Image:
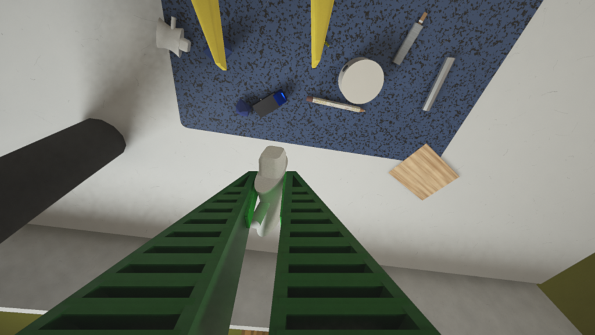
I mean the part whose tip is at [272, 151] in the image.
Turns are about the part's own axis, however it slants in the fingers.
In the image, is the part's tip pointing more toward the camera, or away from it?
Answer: toward
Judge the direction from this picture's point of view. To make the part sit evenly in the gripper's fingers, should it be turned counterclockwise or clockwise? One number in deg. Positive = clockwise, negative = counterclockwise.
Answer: -12
